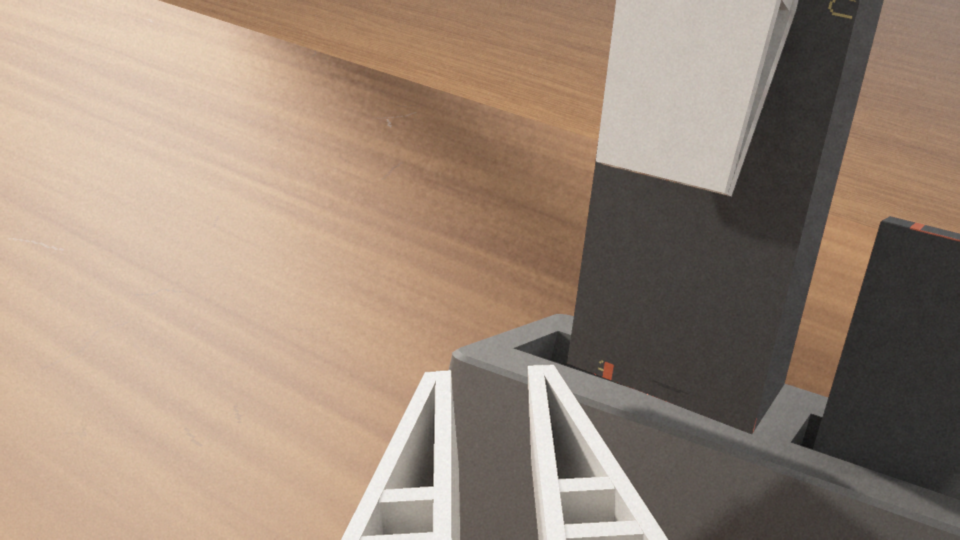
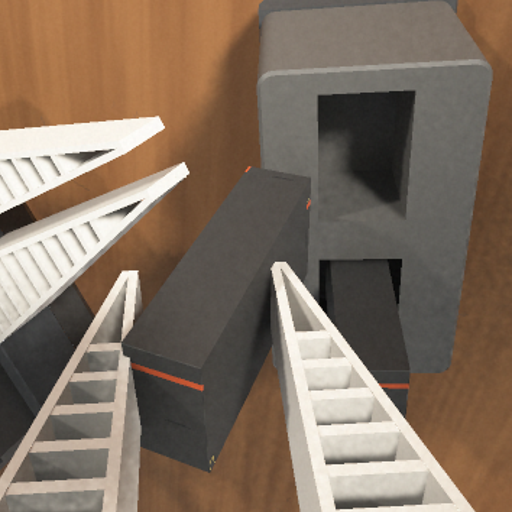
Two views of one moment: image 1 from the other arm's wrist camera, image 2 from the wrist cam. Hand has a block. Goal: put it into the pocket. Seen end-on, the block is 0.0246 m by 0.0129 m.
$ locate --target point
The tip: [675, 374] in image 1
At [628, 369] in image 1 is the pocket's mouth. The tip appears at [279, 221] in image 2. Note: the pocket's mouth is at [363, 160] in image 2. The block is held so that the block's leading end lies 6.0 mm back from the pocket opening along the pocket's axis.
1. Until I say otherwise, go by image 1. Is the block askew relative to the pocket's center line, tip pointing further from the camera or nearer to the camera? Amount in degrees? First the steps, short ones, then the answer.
If it were straight, the block would be seen about 76° from end-on
It's seen about 57° from end-on
Its tail end leans 76 - 57 = 19° nearer to the camera, so its tip points further from the camera
Answer: Further, 19°

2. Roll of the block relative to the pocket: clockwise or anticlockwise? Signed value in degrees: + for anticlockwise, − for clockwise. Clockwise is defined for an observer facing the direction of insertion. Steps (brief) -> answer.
Across its tip, its midline runs from [588, 342] to [768, 409]
Matched to the pocket, that would run from [587, 344] to [770, 406]
So it's rolled about 3° clockwise
Answer: -3

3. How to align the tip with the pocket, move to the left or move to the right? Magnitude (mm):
Left, 6.2 mm

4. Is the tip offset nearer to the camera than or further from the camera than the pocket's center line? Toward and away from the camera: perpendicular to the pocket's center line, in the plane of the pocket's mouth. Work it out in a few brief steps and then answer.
Image 1: tip at [675, 374], pocket at [628, 369]
Image 2: tip at [279, 221], pocket at [363, 160]
Let g be the gap along the axis, d the offset away from image 1's camera, and s the offset to the right in image 1
s ≈ 6.2 mm
In image 1 it looks 0.9 mm out along the axis: 0.97 g + 0.25 d = 0.9
In image 2 it looks -19.2 mm across the axis (right is positive): 1.0 d + 0.03 s = -19.2
Solving: g = 5.9 mm, d = -19.4 mm
Answer: Nearer

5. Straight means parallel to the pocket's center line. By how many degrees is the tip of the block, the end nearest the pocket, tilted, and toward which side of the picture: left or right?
3° to the right

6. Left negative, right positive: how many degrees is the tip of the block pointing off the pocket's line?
3°

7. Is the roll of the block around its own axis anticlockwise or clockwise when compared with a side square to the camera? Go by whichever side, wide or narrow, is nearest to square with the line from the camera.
Clockwise
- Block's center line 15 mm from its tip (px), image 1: [695, 272]
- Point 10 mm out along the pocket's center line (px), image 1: [645, 304]
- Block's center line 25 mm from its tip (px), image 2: [234, 298]
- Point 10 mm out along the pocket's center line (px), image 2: [369, 186]
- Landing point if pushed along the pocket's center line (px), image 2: [279, 205]
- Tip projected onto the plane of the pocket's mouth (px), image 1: [663, 418]

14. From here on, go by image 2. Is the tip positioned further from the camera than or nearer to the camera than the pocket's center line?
Further

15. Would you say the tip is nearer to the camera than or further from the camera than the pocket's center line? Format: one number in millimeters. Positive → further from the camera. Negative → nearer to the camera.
9.1

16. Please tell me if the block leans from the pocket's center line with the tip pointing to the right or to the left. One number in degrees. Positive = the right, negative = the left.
19
